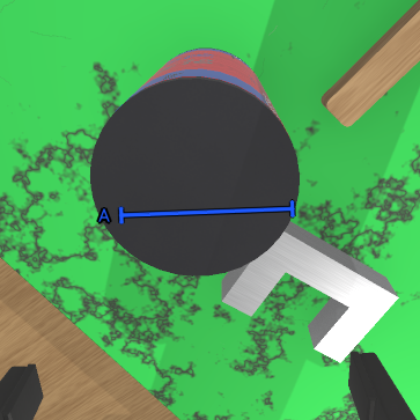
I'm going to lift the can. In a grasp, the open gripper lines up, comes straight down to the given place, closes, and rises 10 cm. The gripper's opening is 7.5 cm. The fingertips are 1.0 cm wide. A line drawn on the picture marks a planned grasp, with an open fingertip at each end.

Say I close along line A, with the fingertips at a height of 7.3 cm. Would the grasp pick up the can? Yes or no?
No
